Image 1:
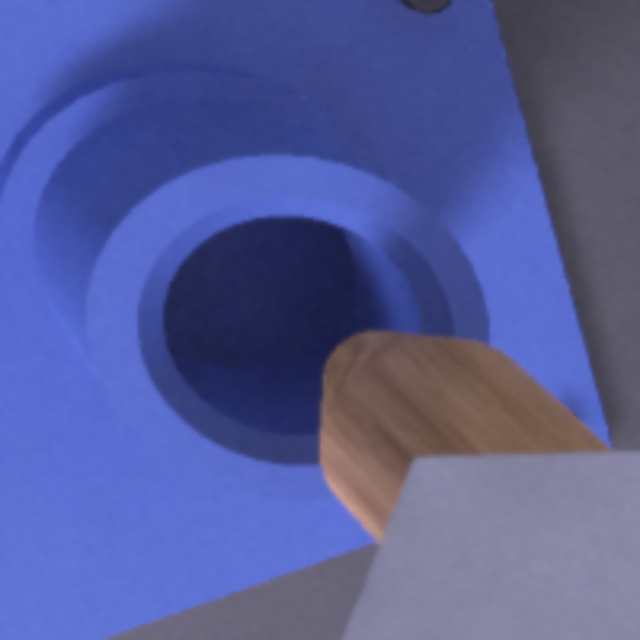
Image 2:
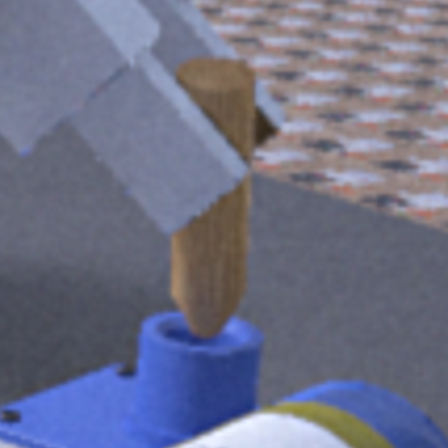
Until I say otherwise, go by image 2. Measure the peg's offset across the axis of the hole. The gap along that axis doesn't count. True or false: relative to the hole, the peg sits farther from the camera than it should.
False
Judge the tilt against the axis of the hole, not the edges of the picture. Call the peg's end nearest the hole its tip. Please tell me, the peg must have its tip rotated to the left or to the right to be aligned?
To the left.
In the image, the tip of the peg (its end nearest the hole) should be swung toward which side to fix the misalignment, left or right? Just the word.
left
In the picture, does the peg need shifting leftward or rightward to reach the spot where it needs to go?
It needs shifting leftward.
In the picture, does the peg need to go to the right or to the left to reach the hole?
It needs to go to the left.
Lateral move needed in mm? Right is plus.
-0.8 mm
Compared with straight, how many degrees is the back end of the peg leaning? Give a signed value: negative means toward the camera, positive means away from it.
-12.5°
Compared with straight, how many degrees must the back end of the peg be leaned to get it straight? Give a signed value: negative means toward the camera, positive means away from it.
+12.5°
